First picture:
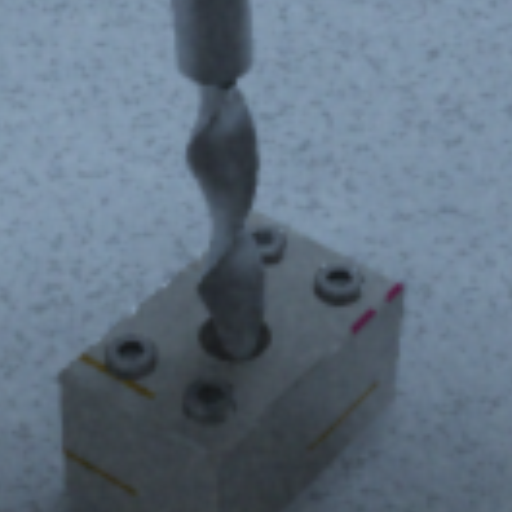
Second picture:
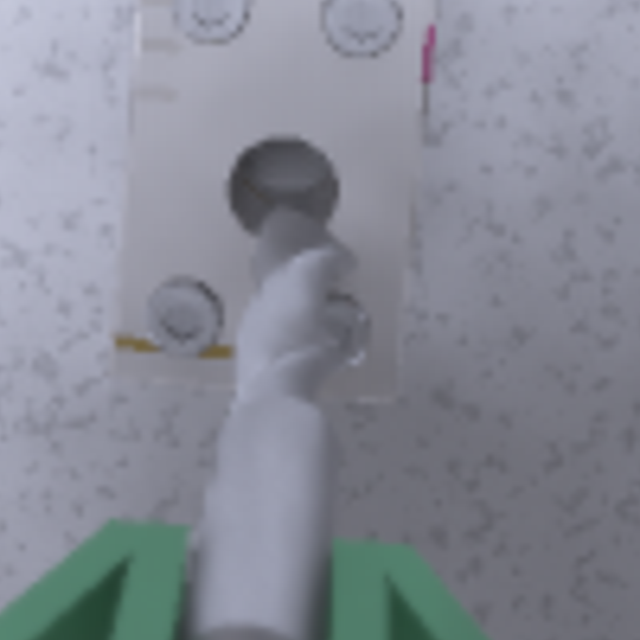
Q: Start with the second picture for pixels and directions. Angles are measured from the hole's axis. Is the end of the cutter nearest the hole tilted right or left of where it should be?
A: right

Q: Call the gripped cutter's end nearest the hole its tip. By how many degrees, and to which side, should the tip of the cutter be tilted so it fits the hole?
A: 2° to the left

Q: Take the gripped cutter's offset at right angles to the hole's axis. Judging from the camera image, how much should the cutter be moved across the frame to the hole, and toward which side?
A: 1.9 mm toward the left

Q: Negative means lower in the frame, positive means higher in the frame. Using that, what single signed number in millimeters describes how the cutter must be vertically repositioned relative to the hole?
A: +3.0 mm

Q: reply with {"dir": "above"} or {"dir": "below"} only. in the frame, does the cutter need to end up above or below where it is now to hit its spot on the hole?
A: {"dir": "above"}

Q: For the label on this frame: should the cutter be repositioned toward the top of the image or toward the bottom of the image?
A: Top

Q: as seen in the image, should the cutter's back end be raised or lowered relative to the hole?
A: it should be raised.

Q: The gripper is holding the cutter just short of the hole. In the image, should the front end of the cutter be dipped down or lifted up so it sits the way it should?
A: down
